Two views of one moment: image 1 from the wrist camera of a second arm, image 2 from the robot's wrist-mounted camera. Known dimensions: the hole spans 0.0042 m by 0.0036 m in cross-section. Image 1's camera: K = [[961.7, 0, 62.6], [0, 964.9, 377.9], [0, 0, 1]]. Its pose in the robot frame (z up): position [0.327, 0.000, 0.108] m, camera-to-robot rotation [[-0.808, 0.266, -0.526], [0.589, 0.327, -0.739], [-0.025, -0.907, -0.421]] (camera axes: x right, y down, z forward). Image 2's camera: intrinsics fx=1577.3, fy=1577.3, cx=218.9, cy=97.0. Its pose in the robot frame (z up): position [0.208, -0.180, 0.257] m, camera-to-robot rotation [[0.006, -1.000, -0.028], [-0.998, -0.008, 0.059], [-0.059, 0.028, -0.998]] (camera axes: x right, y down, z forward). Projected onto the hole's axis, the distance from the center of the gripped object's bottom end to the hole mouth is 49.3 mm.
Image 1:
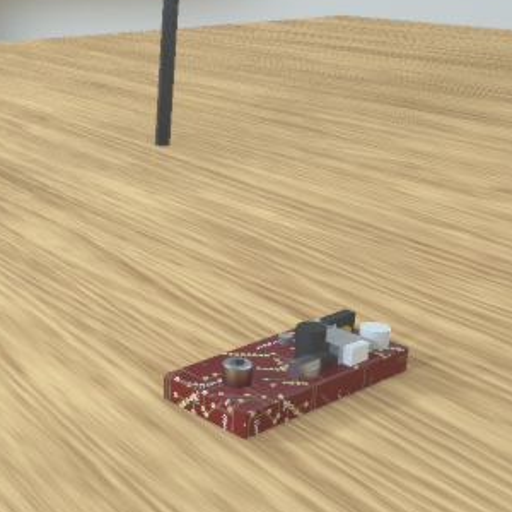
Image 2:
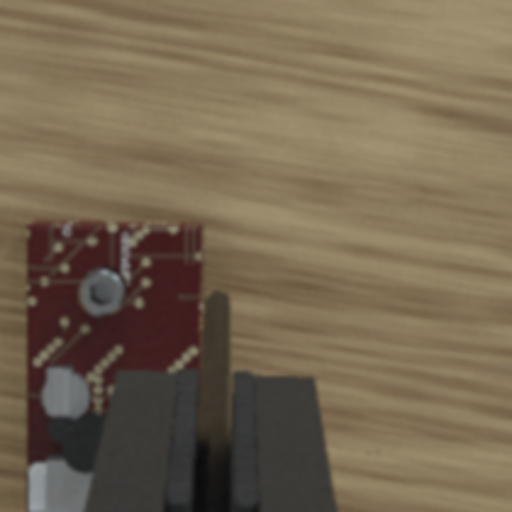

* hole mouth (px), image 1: [237, 362]
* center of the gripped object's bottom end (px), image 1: [162, 145]
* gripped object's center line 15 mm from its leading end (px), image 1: [166, 77]
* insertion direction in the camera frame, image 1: [0.03, 0.91, 0.42]
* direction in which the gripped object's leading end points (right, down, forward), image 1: [-0.03, 0.94, 0.33]
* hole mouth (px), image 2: [101, 293]
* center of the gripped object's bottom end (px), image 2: [218, 303]
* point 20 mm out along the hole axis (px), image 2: [82, 314]
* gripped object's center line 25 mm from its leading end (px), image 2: [216, 363]
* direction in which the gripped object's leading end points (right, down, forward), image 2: [0.01, -0.13, 0.99]
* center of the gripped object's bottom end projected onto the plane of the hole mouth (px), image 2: [237, 253]
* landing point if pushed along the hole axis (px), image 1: [158, 342]
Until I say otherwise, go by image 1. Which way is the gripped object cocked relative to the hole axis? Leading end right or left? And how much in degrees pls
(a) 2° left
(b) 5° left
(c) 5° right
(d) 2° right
a
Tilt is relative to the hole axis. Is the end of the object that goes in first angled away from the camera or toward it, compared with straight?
toward
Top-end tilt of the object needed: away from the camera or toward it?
The top end needs tilting 6° toward the camera.
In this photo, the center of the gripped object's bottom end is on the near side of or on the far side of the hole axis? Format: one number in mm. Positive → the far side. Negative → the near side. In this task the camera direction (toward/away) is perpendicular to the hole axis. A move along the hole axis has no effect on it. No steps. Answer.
10.6
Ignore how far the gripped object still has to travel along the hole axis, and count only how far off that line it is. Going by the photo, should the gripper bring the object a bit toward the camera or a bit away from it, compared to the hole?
A bit toward the camera, 10.6 mm.
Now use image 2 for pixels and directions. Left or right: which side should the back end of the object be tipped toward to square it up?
Left
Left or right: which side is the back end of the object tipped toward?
Right
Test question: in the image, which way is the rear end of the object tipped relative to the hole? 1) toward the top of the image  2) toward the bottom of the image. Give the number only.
2
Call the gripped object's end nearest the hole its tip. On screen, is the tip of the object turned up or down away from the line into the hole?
up
